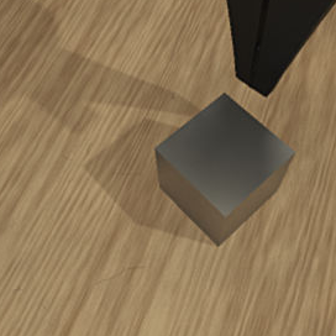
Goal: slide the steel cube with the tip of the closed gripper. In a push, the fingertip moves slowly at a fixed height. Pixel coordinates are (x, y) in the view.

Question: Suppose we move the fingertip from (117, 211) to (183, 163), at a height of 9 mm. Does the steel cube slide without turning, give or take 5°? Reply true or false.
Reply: false
